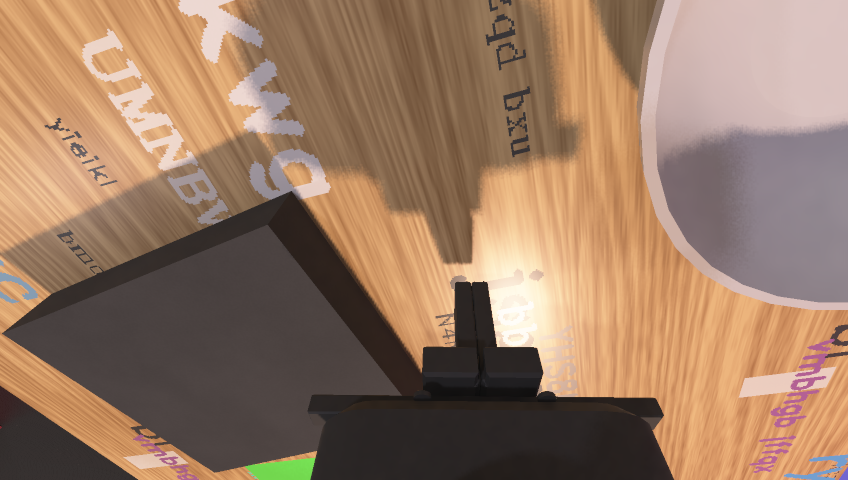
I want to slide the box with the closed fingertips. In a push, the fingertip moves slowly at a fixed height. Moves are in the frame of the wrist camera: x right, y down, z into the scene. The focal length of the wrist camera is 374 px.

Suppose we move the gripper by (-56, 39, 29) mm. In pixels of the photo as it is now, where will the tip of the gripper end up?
(344, 370)

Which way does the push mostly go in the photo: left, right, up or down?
left

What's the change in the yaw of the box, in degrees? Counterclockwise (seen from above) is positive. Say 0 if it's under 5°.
-13
